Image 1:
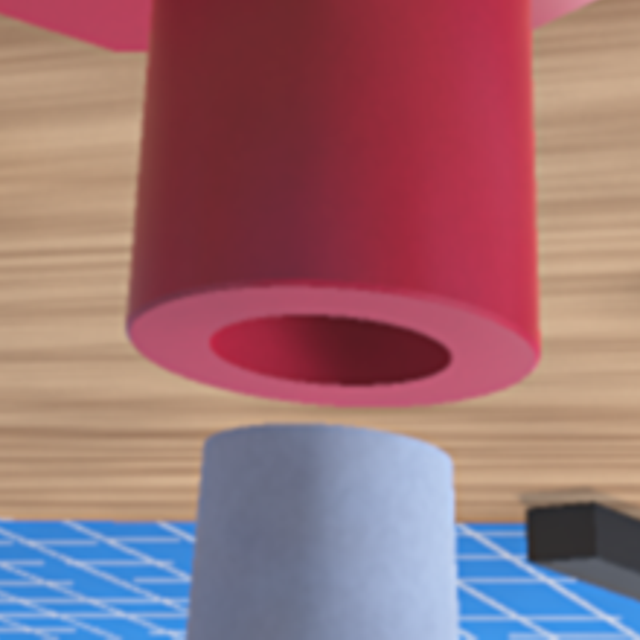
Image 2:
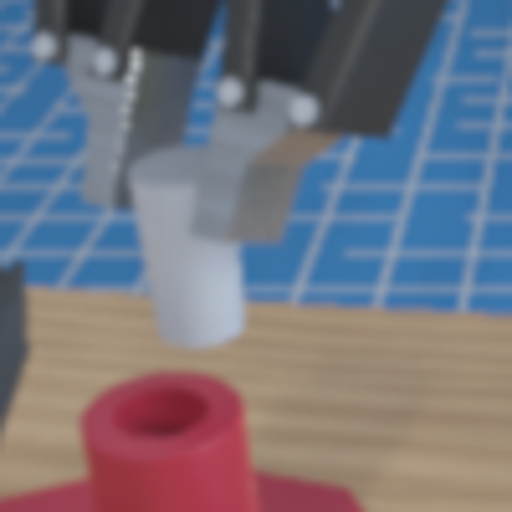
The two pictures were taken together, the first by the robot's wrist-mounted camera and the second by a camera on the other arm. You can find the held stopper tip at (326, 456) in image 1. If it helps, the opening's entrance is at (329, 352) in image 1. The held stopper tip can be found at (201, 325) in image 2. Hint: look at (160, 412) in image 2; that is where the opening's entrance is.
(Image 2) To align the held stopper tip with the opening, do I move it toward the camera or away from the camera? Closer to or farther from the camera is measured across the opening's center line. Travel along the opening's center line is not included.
Toward
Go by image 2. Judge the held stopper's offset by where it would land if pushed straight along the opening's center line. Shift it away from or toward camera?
Toward
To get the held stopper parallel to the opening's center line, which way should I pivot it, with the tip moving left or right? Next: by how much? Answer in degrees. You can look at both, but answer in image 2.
0°
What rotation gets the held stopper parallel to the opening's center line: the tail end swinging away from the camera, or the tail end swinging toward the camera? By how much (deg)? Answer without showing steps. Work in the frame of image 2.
0°
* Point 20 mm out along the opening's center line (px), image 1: (322, 636)
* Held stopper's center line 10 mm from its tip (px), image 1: (321, 617)
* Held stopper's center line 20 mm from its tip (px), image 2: (188, 229)
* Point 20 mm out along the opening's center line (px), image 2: (146, 317)
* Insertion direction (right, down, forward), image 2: [0.08, 0.93, 0.36]
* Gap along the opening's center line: 11 mm
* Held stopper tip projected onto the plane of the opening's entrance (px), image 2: (208, 376)
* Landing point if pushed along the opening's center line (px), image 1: (330, 291)
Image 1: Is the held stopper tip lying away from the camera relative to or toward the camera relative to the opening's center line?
Toward
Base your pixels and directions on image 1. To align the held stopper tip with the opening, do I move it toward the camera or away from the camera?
Away
